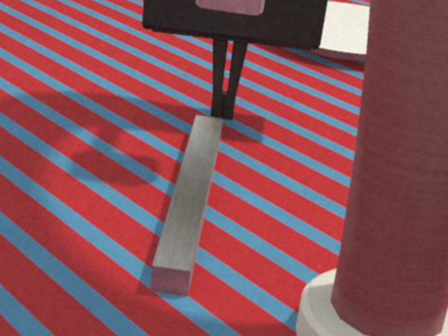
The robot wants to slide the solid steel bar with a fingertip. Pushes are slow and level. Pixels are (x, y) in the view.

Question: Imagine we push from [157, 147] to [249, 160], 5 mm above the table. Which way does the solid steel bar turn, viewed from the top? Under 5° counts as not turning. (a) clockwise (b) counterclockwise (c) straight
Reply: a
